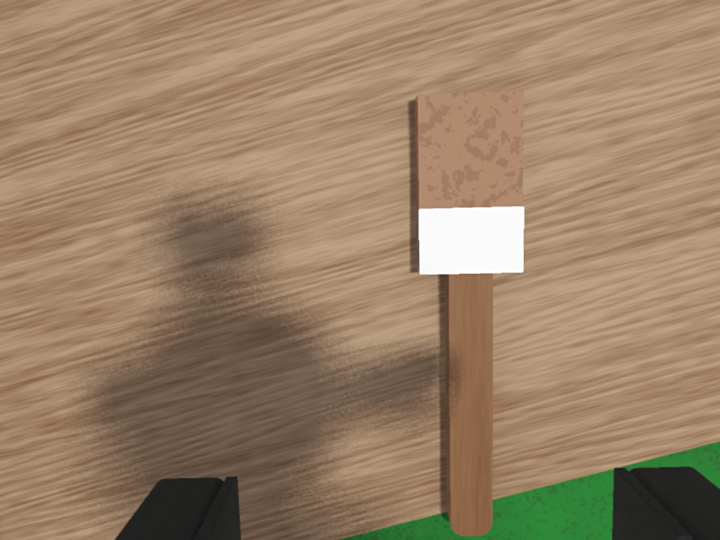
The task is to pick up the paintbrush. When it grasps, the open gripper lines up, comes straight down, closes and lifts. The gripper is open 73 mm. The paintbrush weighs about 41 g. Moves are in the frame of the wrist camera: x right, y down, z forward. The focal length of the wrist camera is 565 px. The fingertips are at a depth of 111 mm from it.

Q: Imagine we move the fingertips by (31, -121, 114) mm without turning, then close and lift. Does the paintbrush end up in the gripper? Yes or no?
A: Yes

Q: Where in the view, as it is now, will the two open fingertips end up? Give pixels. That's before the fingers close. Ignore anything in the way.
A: (377, 87) and (561, 81)
